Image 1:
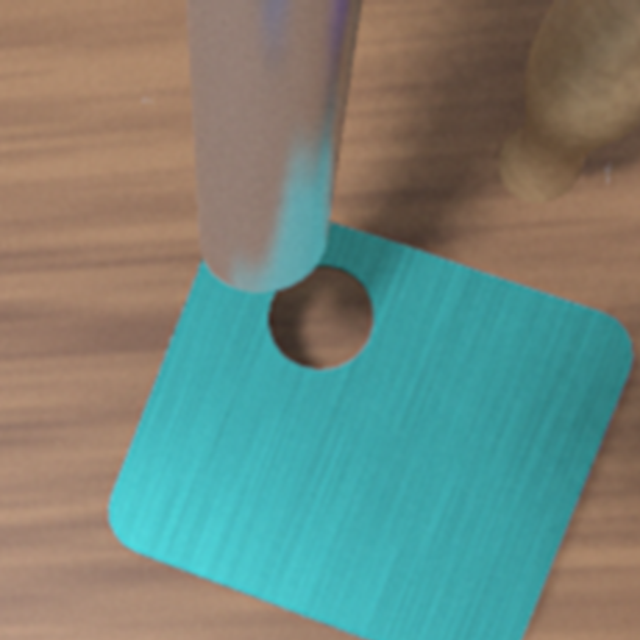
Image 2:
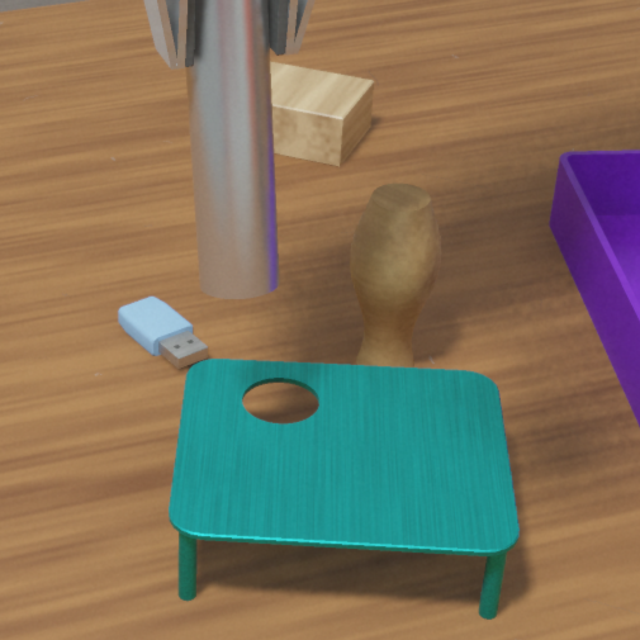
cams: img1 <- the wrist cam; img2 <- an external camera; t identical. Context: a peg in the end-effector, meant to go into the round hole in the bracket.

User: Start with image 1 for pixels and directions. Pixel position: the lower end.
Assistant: [262, 234]

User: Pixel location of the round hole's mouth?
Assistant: [320, 317]

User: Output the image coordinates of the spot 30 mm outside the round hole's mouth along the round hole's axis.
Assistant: [337, 257]

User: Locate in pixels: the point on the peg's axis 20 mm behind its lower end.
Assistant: [266, 151]

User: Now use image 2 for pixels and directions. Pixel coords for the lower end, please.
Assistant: [239, 283]

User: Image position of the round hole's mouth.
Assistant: [280, 400]

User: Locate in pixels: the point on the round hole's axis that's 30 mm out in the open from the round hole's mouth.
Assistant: [285, 314]

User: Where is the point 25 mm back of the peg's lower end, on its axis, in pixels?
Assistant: [234, 196]

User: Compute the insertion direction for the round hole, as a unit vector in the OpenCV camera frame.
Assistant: [0.01, 0.82, 0.58]

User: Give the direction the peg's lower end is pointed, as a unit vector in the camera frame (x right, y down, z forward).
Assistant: [0.08, 0.90, 0.42]

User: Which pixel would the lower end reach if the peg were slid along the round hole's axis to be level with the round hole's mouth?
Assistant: [235, 410]

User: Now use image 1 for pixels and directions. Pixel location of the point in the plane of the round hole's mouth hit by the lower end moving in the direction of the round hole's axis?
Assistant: [253, 324]

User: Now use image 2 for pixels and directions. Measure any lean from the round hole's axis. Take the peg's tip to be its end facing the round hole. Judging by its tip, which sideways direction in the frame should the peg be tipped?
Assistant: Left

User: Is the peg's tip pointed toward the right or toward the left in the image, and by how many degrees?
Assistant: Toward the right, 5°

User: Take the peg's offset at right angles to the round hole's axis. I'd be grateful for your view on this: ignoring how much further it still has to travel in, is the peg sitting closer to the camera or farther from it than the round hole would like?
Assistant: closer

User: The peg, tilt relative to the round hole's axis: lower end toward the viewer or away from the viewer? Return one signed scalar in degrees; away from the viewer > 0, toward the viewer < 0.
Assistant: -10

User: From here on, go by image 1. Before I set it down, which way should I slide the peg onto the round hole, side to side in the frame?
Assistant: Right

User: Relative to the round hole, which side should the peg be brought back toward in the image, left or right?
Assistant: Right
